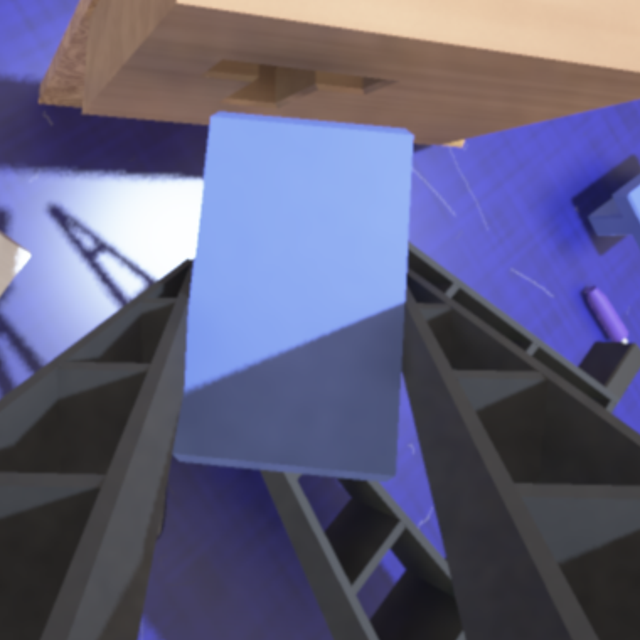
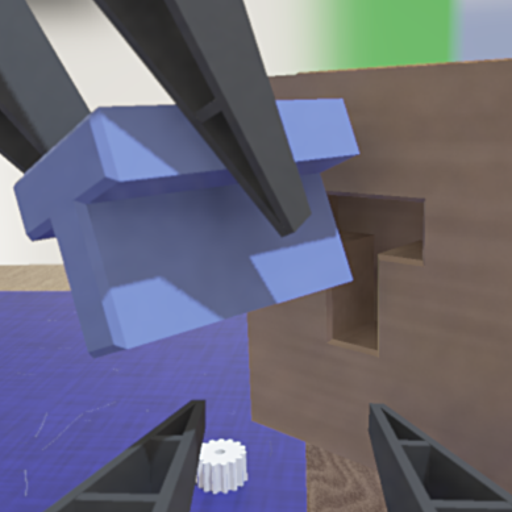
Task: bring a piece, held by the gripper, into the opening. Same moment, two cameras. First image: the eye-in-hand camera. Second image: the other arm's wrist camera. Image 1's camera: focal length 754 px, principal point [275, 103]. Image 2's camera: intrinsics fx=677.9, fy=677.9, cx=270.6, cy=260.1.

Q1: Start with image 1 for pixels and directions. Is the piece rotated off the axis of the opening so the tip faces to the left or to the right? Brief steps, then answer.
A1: Tip at [307, 138]
50 mm back along its center line: [283, 427]
If it were straight, that would be at [304, 426]
The difference has a component of 21.2 px to the left
At about 5.88 px/mm, that's 21.2 / 5.88 = 3.6 mm
Its tail end leans asin(3.6 / 50) = 4° that way, so its tip points to the right
Final answer: Right
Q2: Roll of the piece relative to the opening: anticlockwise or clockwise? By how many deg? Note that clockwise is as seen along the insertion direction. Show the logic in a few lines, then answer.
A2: Across its tip, its midline runs from [225, 130] to [390, 146]
Matched to the opening, that would run from [229, 124] to [380, 151]
So it's rolled about 22° anticlockwise
Final answer: Anticlockwise, 22 deg
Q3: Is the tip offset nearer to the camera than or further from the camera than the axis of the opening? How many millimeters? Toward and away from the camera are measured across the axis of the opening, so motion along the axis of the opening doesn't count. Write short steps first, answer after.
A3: Image 1: tip at [307, 138], opening at [278, 90]
Image 2: tip at [312, 207], opening at [351, 273]
Let g be the gap along the axis, d the offset away from image 1's camera, and s the offset to the right in image 1
s ≈ 6.0 mm
In image 1 it looks 8.8 mm out along the axis: 0.97 g + 0.22 d = 8.8
In image 2 it looks -15.3 mm across the axis (down is positive): 1.0 d + 0.01 s = -15.3
Solving: g = 12.6 mm, d = -15.4 mm
Final answer: Nearer, 15.4 mm
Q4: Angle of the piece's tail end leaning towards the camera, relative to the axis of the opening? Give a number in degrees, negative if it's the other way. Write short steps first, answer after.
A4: Tip at [307, 138]
50 mm back along its center line: [283, 427]
If it were straight, that would be at [304, 426]
The difference has a component of 2.2 px nearer to the camera
At about 1.25 px/mm, that's 2.2 / 1.25 = 1.8 mm
Its tail end leans asin(1.8 / 50) = 2° that way, so its tip points further from the camera
Final answer: 2
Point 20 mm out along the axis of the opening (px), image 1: [276, 186]
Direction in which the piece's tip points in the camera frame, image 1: [0.09, -0.97, 0.24]
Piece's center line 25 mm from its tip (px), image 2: [218, 225]
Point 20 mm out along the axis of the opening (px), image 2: [294, 293]
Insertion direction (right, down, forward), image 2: [0.67, -0.19, 0.72]
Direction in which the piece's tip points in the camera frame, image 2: [0.73, -0.18, 0.67]
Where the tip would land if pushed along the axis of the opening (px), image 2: [348, 199]
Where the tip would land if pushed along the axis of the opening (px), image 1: [308, 72]
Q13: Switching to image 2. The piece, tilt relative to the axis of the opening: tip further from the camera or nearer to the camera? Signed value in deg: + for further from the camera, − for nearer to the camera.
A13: -4
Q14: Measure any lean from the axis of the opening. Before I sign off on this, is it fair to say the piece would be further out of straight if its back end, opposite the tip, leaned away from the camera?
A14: Yes
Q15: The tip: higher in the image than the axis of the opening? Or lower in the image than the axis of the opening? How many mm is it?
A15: Higher, 15.8 mm
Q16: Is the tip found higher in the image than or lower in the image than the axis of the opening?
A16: Higher
